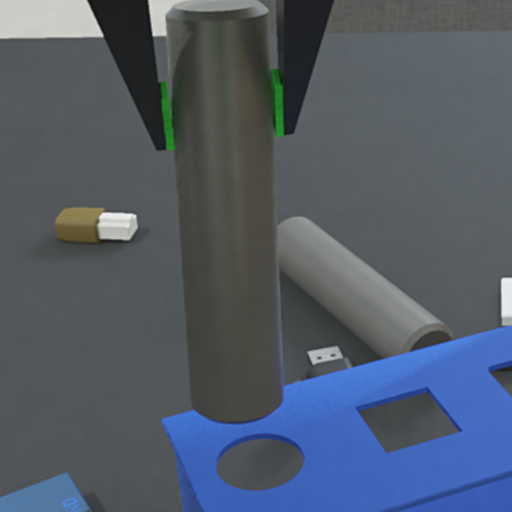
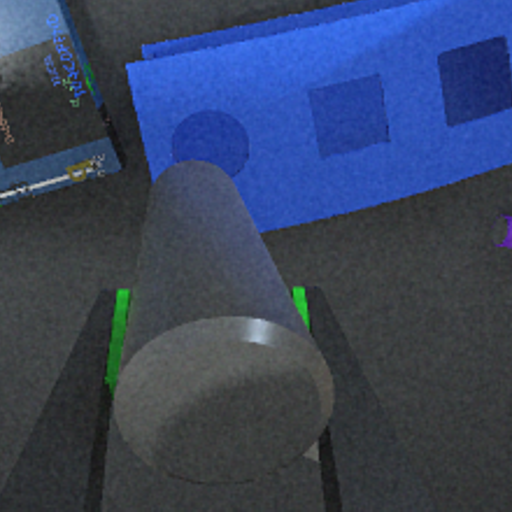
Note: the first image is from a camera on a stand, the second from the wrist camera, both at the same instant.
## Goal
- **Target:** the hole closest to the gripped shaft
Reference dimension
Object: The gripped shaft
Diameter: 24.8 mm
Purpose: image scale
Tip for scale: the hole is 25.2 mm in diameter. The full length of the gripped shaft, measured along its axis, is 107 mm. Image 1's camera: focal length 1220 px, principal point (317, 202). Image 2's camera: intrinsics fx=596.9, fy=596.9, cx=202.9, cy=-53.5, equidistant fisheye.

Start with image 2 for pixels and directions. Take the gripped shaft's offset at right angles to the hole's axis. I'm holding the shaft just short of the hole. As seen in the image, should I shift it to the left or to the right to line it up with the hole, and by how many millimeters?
To the right, 4.5 mm

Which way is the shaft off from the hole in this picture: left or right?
left

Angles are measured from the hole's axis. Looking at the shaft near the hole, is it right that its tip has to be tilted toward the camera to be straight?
Yes

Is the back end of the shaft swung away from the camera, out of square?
No

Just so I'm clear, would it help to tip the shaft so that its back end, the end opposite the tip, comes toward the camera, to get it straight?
No

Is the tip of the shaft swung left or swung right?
It's swung left.

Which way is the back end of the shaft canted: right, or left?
It's canted right.

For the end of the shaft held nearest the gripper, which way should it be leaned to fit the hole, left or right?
left

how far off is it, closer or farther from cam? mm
farther, 8.1 mm

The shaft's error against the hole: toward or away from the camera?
Away
